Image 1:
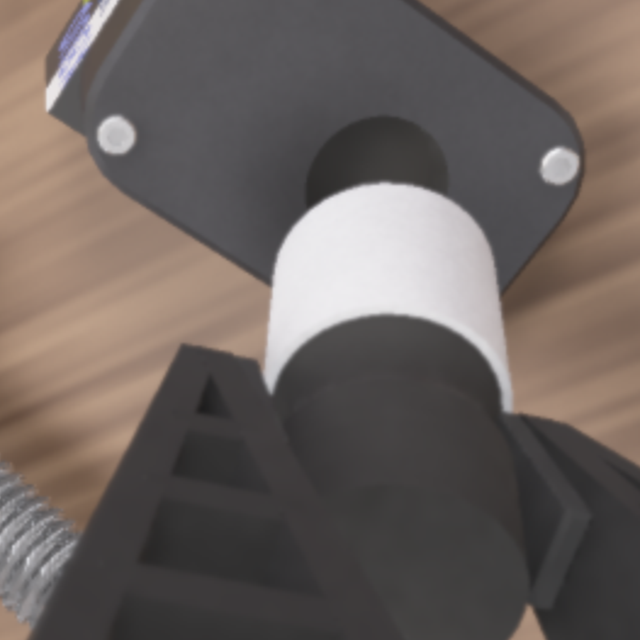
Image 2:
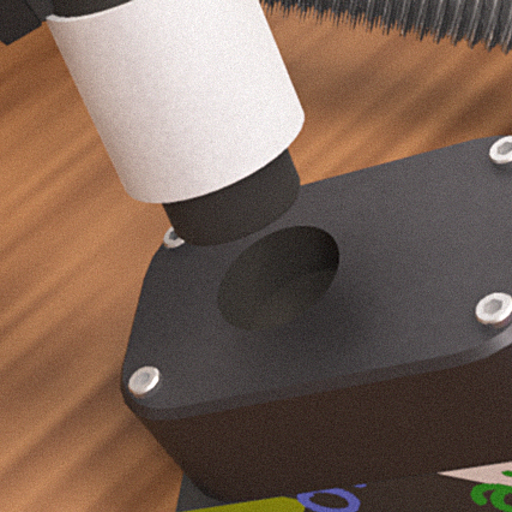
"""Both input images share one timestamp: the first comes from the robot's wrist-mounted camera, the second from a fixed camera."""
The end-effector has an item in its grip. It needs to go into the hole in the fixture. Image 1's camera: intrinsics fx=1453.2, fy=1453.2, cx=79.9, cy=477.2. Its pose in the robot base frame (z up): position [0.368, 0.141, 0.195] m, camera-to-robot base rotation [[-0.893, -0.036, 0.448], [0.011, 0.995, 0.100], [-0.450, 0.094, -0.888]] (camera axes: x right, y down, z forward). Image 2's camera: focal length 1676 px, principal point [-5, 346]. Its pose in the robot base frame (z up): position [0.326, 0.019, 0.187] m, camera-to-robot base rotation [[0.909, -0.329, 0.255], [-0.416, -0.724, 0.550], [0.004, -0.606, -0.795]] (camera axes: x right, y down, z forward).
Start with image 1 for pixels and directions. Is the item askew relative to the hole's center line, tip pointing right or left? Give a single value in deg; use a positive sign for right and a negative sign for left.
11
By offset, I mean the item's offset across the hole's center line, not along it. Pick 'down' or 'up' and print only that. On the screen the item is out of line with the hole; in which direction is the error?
down
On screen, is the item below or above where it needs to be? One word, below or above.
below
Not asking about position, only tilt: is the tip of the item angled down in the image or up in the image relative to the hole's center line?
Up
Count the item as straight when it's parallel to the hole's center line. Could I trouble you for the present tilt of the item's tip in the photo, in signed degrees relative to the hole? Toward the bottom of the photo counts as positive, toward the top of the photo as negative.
-11°
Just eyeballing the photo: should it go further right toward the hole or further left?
It should go further right.
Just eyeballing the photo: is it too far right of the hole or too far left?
It's too far left.
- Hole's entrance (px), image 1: [376, 188]
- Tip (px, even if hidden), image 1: [382, 244]
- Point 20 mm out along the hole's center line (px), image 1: [418, 239]
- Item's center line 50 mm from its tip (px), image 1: [386, 527]
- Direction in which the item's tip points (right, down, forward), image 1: [0.16, -0.60, 0.78]
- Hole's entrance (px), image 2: [277, 277]
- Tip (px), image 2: [238, 209]
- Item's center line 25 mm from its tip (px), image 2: [160, 29]
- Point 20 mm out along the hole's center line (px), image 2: [200, 168]
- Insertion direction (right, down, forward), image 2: [0.55, 0.61, 0.58]
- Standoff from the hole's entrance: 9.0 mm
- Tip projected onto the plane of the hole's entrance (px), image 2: [272, 256]
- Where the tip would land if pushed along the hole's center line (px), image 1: [365, 221]
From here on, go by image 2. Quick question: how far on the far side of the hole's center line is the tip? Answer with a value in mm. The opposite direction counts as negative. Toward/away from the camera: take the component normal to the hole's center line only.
3.9
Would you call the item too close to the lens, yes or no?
No
